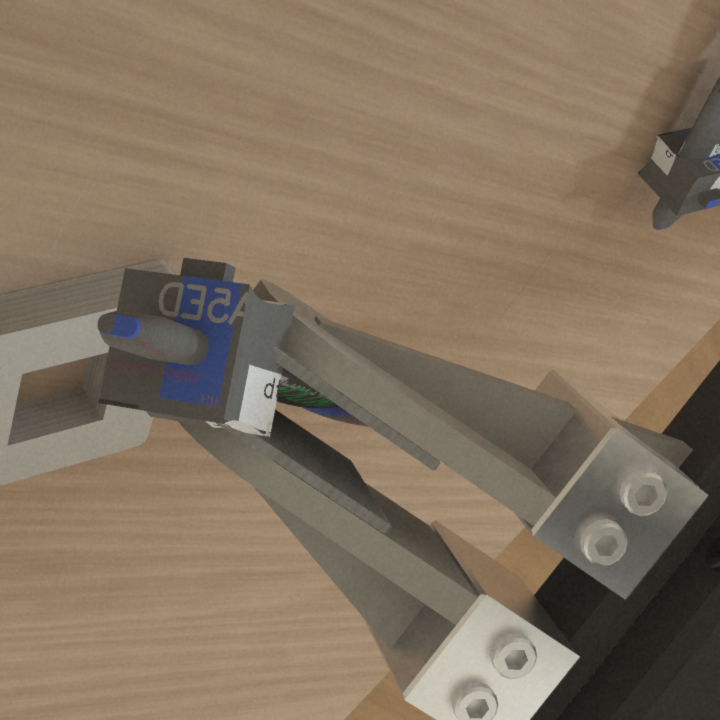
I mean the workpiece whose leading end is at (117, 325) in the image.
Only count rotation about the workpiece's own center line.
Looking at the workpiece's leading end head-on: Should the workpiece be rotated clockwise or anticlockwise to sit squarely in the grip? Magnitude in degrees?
29° clockwise

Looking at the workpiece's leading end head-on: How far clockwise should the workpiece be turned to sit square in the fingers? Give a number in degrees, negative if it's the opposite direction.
29

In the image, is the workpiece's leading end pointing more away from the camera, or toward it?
Toward

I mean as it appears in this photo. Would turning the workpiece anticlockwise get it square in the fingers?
No
